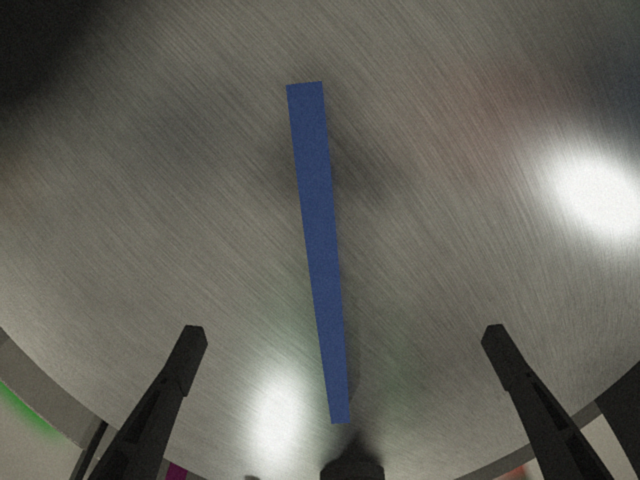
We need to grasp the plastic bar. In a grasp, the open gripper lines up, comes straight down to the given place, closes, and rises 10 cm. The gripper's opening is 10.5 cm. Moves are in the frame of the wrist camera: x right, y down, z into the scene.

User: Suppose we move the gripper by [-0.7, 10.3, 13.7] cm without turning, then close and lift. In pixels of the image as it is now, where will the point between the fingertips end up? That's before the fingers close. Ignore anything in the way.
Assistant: [324, 399]

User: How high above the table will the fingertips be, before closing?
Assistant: 0.5 cm

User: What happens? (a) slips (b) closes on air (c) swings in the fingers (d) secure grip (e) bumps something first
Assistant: d

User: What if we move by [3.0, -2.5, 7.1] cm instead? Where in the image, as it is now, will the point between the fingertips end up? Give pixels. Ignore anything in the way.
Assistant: [390, 259]

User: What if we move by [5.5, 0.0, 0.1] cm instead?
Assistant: [487, 331]

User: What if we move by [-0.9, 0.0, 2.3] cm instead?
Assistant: [324, 324]

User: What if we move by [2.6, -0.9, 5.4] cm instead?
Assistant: [388, 290]

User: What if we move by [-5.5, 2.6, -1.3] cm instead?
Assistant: [193, 413]

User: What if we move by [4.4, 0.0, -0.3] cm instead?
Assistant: [467, 336]

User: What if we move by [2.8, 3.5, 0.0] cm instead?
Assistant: [416, 417]
